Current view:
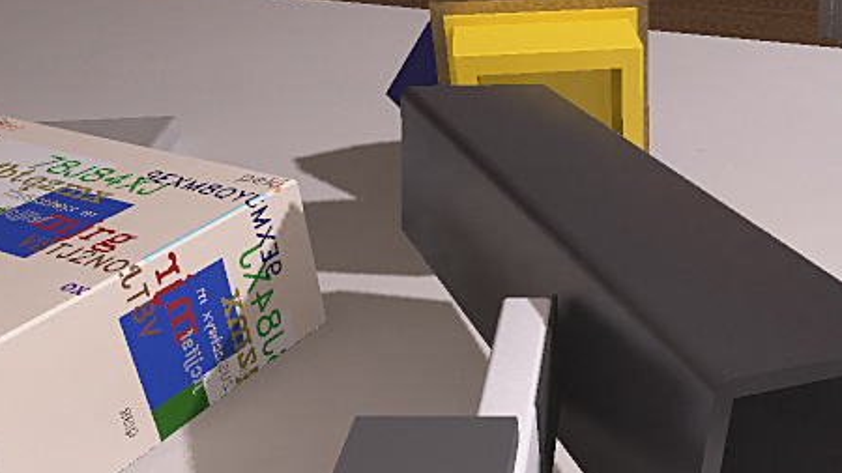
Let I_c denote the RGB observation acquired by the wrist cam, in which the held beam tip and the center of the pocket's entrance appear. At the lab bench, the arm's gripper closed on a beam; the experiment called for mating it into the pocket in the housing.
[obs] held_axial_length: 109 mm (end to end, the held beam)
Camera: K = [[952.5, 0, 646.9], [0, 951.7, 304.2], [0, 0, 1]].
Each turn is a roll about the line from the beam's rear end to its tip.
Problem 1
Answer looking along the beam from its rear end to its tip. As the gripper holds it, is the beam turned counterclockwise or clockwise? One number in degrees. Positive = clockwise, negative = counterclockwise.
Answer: 7.4
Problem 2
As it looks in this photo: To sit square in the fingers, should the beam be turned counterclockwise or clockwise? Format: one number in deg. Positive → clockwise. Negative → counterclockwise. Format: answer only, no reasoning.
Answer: -7.4
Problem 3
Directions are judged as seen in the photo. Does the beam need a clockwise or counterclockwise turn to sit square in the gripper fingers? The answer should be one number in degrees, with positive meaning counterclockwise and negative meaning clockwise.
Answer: 7.4
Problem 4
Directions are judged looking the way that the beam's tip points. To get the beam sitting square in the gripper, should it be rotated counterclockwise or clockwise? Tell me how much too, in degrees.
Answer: Counterclockwise, 7.4 deg
